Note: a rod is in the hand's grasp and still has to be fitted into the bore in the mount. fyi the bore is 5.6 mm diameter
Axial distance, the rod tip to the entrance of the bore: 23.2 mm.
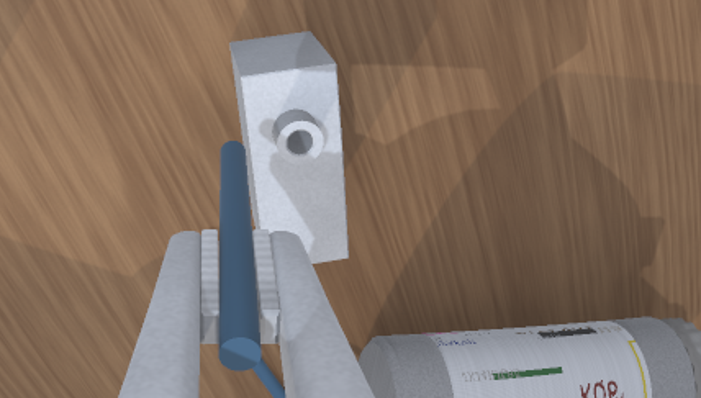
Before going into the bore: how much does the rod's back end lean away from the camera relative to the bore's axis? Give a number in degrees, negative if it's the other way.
-3
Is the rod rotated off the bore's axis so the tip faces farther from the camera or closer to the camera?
Farther
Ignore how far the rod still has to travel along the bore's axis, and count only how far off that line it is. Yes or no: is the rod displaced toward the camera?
Yes
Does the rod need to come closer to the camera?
No.
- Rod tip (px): [232, 152]
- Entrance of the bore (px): [300, 142]
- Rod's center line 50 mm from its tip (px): [238, 318]
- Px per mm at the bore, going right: 4.7
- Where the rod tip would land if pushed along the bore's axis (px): [223, 107]
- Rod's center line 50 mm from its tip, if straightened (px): [270, 328]
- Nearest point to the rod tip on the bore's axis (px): [322, 191]
